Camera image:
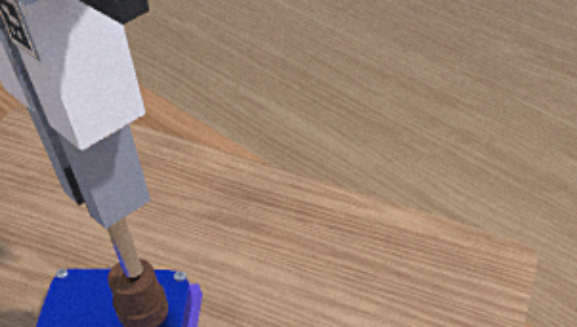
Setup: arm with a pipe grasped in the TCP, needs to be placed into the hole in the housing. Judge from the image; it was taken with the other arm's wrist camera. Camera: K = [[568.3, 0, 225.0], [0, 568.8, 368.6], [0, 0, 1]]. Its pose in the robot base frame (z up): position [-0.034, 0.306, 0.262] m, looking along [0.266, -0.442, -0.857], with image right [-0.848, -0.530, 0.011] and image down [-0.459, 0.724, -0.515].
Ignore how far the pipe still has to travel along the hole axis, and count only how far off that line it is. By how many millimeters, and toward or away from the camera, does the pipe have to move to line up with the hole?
4.9 mm away from the camera.

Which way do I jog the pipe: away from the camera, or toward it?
away

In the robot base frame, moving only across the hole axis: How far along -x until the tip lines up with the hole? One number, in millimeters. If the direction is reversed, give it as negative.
-5.0

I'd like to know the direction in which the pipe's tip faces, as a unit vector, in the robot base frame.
[-0.13, -0.04, -0.99]

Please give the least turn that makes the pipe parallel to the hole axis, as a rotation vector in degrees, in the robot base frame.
[-1, -2, 0]

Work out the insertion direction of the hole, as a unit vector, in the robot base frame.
[-0.09, -0.05, -0.99]

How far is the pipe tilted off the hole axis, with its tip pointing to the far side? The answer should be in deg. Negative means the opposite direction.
-1.9
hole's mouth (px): x=130, y=275
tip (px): x=133, y=270
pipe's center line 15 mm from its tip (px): x=124, y=247
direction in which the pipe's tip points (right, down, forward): [0.12, 0.54, 0.83]
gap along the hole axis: 7.8 mm
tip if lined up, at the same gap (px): x=126, y=264
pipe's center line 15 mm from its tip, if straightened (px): x=125, y=248
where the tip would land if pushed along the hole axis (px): x=136, y=281
